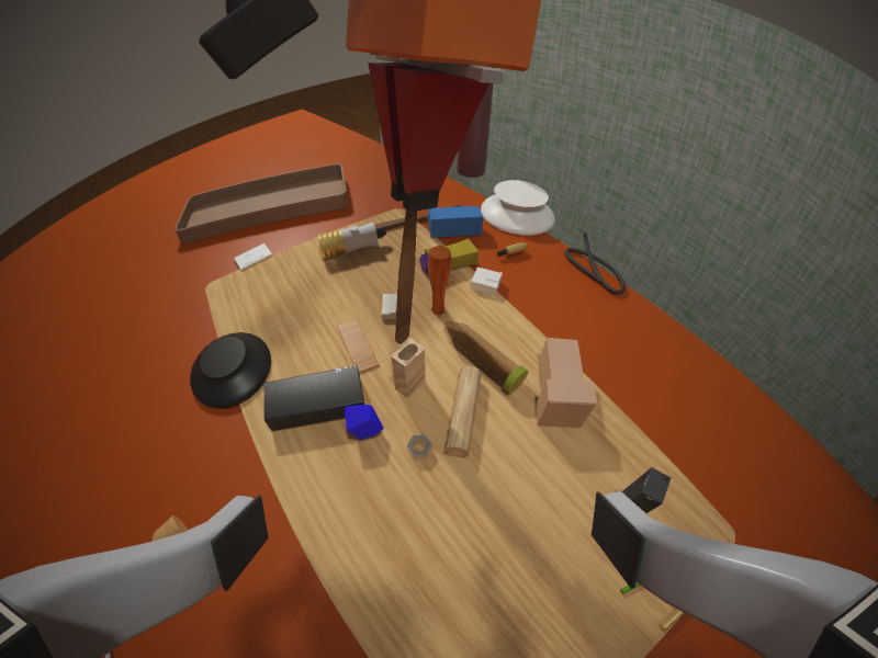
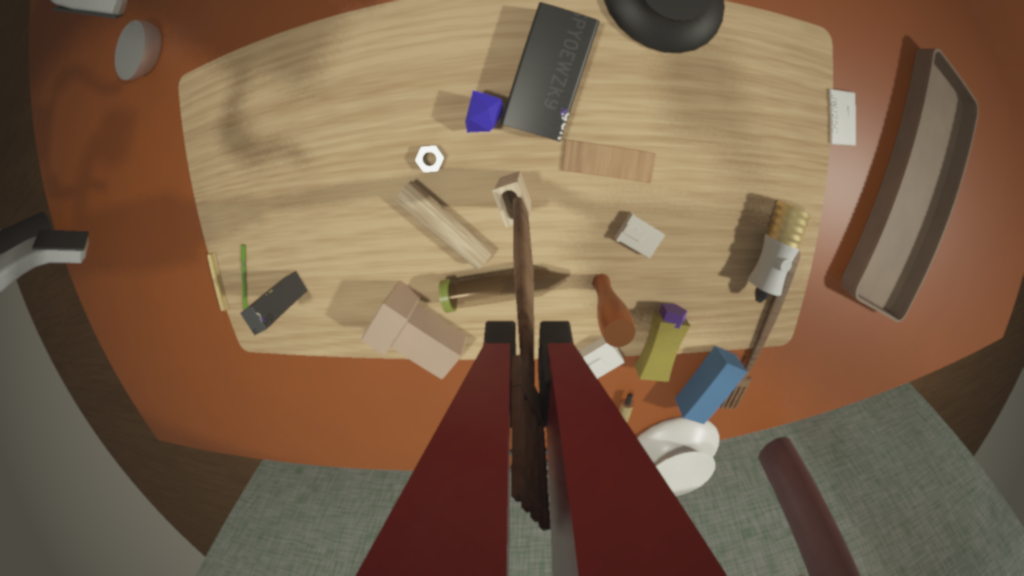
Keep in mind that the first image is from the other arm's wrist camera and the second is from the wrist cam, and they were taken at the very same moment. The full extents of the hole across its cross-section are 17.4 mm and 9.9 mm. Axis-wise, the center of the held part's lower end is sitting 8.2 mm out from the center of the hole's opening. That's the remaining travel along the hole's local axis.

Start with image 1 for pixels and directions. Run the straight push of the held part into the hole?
Not yet. Tilt the held part's rear end 6° to the left and 6° nearer to the camera, pivoting on its leading end. Move the held part 3.9 mm to the right and 4.1 mm nearer to the camera. Then push it straight in.

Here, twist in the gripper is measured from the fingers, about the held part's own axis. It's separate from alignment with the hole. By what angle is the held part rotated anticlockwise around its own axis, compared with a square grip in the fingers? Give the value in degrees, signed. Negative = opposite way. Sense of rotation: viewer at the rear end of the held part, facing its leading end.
+20
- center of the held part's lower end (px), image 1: (402, 341)
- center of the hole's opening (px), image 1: (408, 352)
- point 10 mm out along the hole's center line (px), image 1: (407, 343)
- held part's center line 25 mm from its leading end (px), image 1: (403, 315)
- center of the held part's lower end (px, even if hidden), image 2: (520, 205)
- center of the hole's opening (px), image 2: (511, 204)
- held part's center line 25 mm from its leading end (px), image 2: (521, 223)
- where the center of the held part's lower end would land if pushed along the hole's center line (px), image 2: (521, 201)
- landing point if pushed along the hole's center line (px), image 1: (402, 348)
